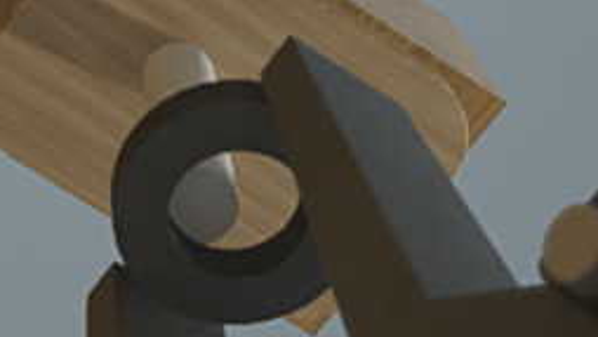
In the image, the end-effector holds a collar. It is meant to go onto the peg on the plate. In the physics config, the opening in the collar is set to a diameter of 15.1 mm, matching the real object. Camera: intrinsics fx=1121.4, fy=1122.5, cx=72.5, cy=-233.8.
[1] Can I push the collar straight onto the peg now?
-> No. Move the collar 4.4 mm left and 1.9 mm to the far side. Then push it straight on.
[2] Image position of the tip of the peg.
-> (194, 206)
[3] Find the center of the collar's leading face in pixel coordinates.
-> (232, 188)
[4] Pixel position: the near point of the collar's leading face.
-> (215, 79)
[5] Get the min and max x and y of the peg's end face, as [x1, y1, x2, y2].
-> [150, 166, 238, 245]
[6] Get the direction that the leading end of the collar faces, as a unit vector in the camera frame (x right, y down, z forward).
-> [0.00, -0.22, 0.98]
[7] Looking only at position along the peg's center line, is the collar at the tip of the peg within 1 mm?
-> yes
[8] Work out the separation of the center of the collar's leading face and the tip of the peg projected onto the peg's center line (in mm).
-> 0.6
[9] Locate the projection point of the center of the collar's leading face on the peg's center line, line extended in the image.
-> (195, 209)
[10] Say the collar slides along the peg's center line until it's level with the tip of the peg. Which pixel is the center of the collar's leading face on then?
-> (231, 185)
